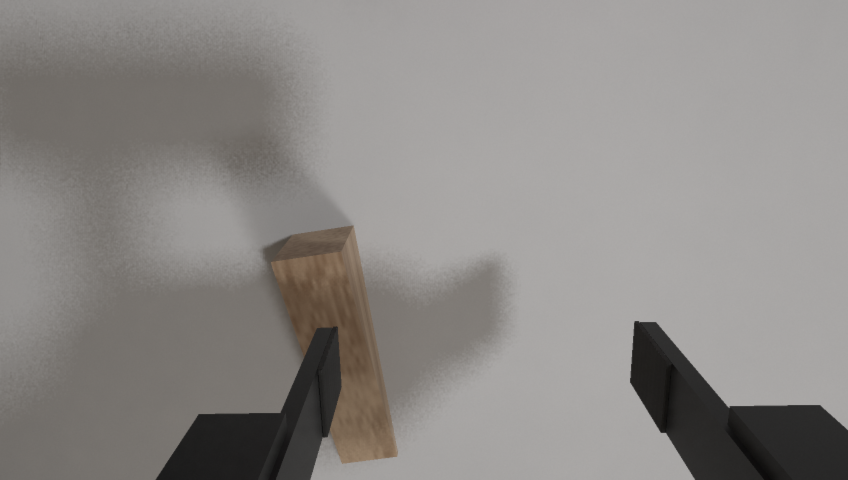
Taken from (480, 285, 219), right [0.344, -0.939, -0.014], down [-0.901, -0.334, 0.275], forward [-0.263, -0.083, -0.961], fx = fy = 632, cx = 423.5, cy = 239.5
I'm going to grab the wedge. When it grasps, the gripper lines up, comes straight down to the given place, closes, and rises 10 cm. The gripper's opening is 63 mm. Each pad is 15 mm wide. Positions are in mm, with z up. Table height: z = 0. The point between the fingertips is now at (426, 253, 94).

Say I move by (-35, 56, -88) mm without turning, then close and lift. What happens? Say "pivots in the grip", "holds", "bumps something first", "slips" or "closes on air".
holds

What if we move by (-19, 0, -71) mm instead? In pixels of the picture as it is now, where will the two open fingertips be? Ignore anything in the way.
(352, 307) and (542, 304)

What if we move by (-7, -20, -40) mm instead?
(420, 337) and (643, 333)

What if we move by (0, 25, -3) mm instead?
(231, 314) and (521, 309)

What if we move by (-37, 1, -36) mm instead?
(314, 408) and (535, 405)

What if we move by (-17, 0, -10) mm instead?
(324, 397) and (587, 393)

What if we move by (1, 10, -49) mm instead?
(332, 265) and (550, 261)

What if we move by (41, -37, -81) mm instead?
(521, 176) and (714, 171)

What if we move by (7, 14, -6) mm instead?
(293, 297) and (579, 292)
